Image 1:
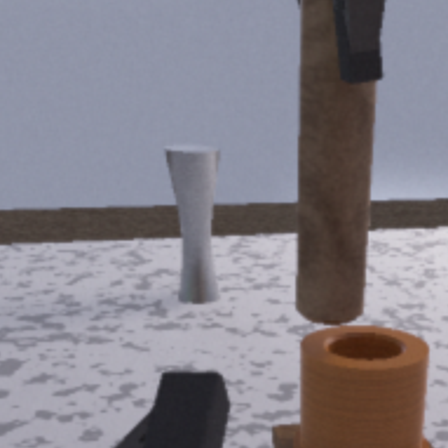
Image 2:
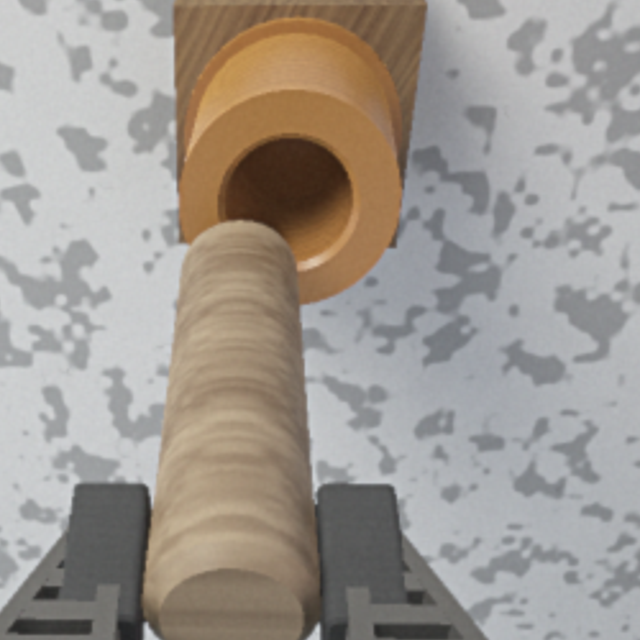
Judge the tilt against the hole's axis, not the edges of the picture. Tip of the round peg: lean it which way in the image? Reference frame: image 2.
Right
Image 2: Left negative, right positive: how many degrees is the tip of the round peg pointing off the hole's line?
-3°
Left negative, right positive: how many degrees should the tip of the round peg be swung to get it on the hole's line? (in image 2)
3°
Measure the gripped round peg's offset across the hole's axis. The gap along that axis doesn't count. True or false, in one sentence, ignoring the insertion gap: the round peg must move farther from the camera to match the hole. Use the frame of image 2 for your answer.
False, it must not move farther from the camera.
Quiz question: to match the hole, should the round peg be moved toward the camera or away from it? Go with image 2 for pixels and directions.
Toward it
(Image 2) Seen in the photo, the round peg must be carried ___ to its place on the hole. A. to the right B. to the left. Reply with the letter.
A
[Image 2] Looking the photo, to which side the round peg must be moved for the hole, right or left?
Right
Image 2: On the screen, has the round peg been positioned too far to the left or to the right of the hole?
It has been positioned too far to the left.
